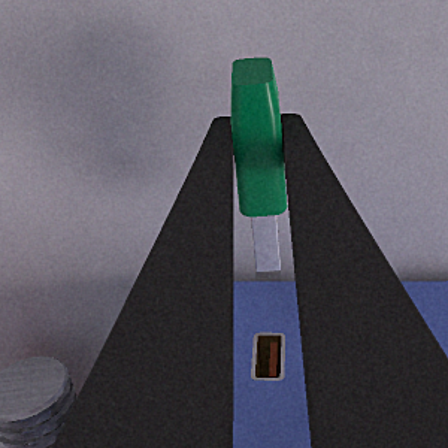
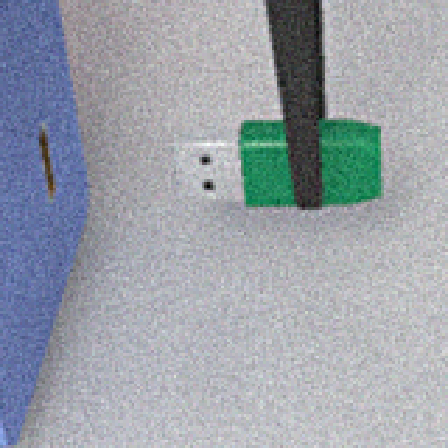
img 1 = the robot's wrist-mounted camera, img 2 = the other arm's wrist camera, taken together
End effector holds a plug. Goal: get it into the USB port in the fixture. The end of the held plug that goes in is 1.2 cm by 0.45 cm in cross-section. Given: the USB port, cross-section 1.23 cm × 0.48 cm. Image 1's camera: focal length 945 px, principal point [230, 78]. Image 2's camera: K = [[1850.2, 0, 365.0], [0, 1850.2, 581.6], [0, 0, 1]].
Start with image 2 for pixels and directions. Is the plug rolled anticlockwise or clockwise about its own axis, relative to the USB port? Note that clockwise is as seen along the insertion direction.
Anticlockwise
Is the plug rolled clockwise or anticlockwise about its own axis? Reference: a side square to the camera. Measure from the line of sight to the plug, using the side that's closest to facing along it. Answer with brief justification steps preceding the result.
Across its tip, its midline runs from [172, 136] to [179, 194]
Square to the camera, that would run from [174, 131] to [177, 200]
So it's rolled about 33° anticlockwise
Final answer: Anticlockwise
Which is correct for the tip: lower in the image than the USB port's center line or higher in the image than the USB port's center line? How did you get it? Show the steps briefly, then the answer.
Tip at [175, 166], USB port at [47, 163]
Gap along the axis ≈ 23.2 mm
Pushed straight in, it lands at [46, 167]
Its miss has a component of 3.8 px toward the bottom of the picture
Scale that way ≈ 5.75 px/mm
Offset = 3.8 / 5.75 = 0.7 mm
Final answer: Lower
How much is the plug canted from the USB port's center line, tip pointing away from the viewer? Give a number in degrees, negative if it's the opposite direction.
-2
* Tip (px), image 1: [267, 253]
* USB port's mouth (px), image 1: [268, 355]
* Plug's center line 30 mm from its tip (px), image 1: [255, 105]
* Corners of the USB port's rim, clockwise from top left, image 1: [257, 335], [281, 335], [280, 377], [254, 377]
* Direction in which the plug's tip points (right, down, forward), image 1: [0.09, 0.92, 0.38]
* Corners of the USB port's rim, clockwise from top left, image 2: [43, 126], [55, 187], [50, 201], [39, 139]
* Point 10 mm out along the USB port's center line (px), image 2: [102, 163]
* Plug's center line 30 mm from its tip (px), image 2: [344, 162]
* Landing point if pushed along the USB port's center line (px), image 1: [272, 354]
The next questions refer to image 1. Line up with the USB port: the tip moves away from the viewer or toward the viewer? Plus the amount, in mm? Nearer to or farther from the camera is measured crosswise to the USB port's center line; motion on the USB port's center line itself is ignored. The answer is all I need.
Toward, 0.3 mm
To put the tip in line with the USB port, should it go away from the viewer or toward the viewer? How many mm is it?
Toward, 0.3 mm
